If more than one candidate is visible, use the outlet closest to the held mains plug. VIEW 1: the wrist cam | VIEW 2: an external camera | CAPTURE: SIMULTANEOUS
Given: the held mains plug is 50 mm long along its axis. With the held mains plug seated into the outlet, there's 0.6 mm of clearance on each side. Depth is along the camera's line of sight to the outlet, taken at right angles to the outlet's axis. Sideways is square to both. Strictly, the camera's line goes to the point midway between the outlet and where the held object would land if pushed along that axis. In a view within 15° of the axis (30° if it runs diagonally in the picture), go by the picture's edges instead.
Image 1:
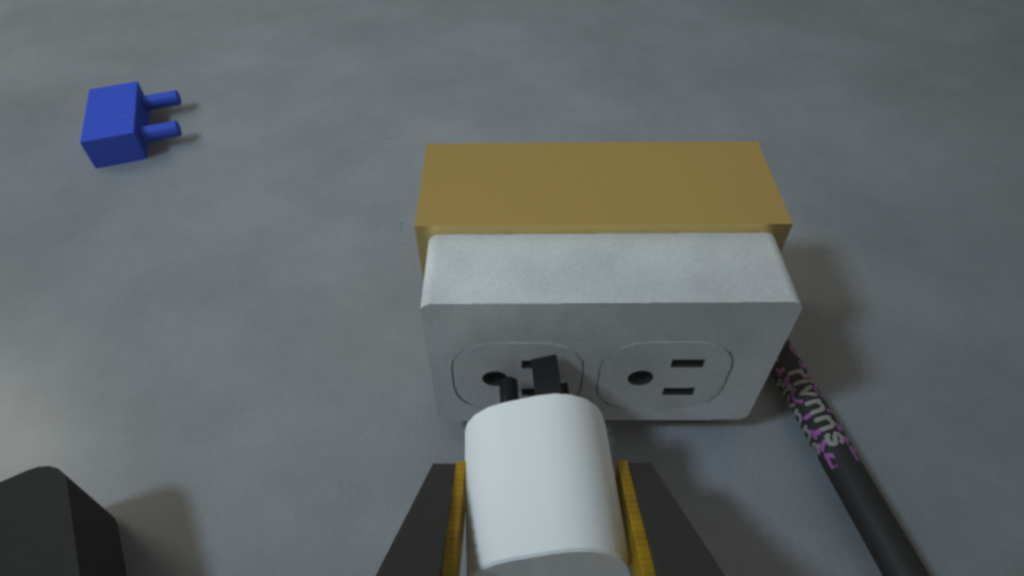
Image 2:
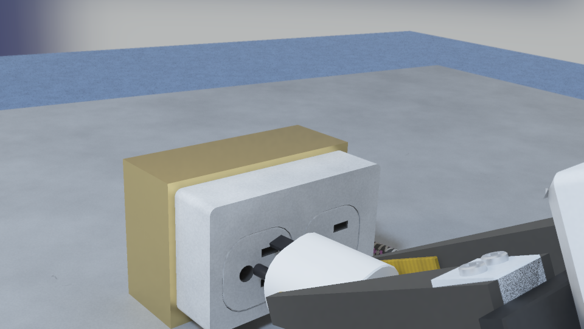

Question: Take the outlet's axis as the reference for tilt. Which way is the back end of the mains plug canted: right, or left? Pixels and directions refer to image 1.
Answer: It's canted right.
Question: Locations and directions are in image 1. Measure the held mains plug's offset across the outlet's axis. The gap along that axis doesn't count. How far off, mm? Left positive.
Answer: -3.3 mm
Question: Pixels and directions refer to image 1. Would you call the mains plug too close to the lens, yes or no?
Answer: Yes
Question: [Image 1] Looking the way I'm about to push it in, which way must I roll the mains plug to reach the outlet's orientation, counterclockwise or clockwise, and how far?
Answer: Clockwise, 15°.
